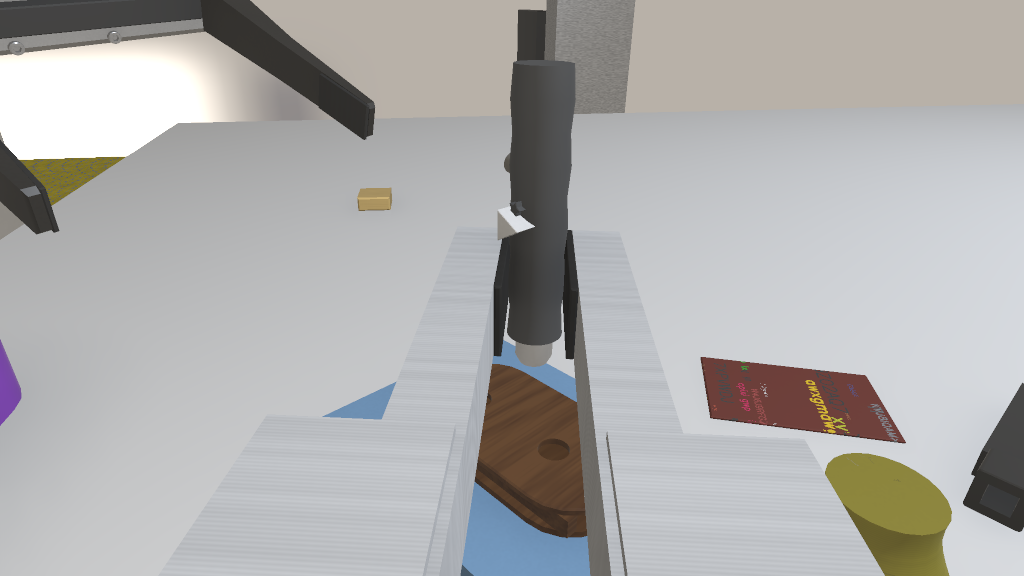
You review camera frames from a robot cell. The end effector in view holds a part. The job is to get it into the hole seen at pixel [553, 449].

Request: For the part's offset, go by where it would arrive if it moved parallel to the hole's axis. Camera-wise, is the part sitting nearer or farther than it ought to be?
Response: nearer
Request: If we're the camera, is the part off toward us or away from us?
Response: toward us
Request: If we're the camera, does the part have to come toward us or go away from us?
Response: away from us
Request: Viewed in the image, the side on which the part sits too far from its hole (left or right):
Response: Left
